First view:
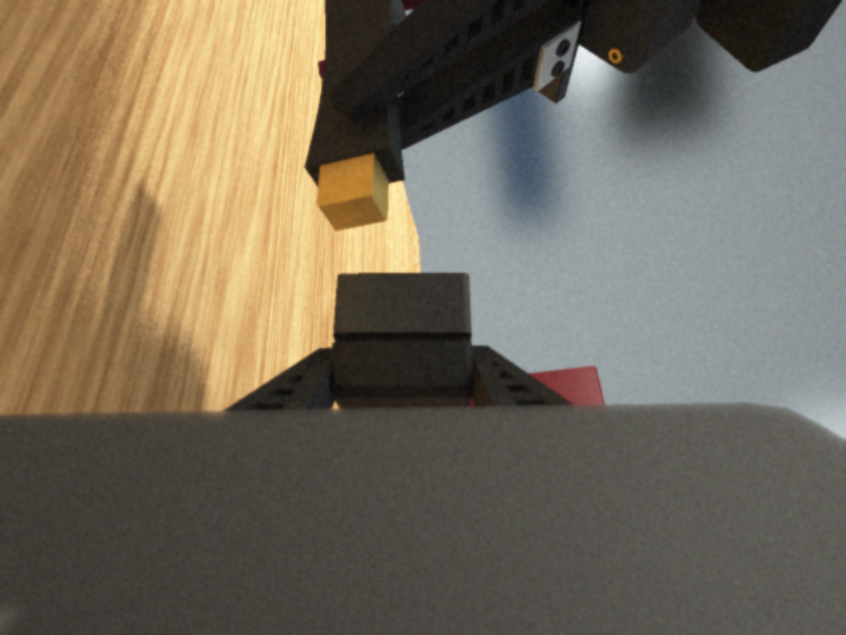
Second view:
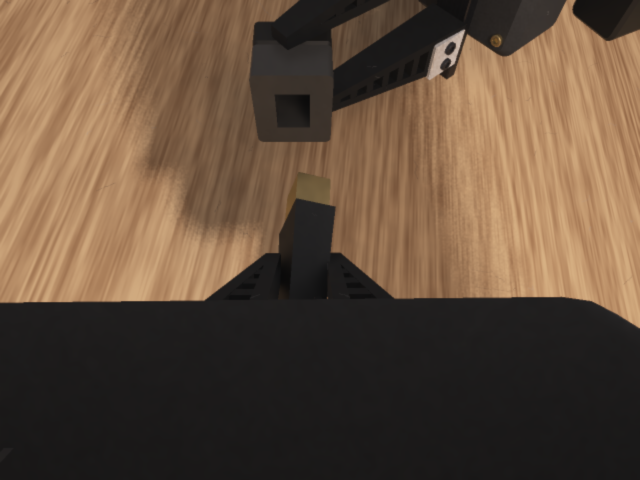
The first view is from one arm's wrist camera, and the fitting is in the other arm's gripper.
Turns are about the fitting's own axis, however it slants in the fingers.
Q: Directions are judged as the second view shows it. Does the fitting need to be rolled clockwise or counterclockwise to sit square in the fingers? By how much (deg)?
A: Counterclockwise, 16 degrees
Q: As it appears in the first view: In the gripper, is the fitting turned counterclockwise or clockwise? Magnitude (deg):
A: Counterclockwise, 16 degrees
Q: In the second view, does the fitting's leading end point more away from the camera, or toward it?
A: Away
